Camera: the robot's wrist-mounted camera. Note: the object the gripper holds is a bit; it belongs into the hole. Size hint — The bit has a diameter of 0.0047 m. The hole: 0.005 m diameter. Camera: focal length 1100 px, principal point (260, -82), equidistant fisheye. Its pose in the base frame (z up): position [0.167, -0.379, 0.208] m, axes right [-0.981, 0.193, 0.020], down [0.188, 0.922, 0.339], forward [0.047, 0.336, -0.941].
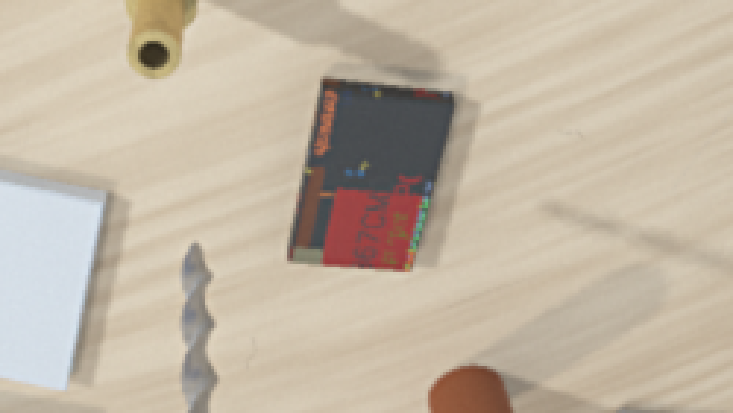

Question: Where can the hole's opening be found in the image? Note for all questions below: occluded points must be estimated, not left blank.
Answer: (153, 55)

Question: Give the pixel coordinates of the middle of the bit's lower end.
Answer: (196, 255)

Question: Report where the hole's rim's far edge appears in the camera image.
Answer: (152, 69)

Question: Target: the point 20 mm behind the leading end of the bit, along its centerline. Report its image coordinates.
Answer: (198, 335)

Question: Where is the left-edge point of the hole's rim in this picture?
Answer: (137, 53)

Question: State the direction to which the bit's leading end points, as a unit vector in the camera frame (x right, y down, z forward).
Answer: [-0.06, -0.25, 0.97]

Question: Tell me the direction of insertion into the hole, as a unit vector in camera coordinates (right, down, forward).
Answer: [-0.02, -0.34, 0.94]

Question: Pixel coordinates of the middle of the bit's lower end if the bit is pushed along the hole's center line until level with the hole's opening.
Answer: (200, 181)

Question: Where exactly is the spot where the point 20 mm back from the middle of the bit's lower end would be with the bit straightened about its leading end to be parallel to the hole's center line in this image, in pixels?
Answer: (192, 346)

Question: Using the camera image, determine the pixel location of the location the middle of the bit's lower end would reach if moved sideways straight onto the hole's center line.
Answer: (144, 121)

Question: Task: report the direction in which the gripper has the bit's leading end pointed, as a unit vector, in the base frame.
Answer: [0.06, 0.08, -0.99]

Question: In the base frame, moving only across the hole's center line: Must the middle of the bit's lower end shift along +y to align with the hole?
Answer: No

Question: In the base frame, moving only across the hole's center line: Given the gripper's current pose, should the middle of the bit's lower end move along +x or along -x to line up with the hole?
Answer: +x

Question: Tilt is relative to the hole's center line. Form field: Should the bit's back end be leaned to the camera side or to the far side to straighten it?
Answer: The back end should be leaned 6° to the far side.

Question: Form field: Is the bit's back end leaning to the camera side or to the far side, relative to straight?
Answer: The back end leans 6° to the camera side.

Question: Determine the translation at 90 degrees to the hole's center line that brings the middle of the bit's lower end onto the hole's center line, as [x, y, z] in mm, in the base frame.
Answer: [1.9, -23.7, 0.0]

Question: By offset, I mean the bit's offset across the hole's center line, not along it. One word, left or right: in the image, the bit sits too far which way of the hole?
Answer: right

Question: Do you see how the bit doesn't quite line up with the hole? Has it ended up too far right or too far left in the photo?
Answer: It's ended up too far right.

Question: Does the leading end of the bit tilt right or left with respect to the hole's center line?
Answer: Left

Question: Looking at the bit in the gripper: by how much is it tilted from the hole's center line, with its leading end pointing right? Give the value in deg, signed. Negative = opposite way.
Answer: -2

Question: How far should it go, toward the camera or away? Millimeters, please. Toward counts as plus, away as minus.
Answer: +22.0 mm
